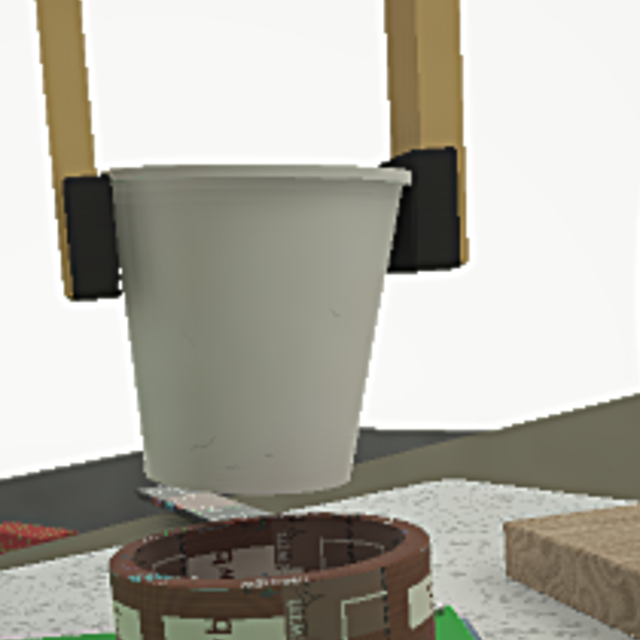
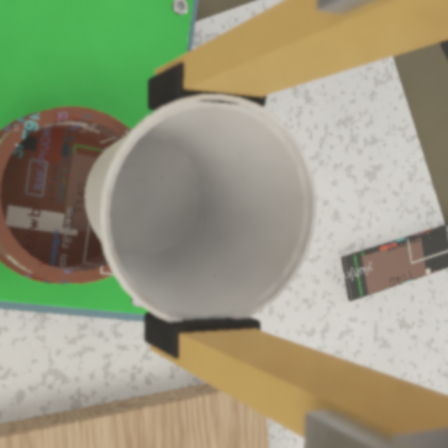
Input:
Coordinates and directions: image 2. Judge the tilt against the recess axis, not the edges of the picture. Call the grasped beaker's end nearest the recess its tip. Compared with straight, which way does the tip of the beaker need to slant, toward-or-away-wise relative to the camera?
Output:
Toward the camera
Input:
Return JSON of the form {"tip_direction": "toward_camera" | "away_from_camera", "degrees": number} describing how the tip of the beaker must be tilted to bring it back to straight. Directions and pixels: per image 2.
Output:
{"tip_direction": "toward_camera", "degrees": 3}
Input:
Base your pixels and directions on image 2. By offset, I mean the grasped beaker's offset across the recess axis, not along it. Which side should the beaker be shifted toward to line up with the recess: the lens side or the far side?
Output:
the lens side
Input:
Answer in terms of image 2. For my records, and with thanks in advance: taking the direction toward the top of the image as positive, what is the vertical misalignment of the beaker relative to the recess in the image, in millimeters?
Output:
-2.4 mm
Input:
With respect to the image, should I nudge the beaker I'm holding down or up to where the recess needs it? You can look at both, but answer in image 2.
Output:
up
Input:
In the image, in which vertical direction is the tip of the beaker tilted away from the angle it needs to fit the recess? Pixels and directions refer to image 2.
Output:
Up
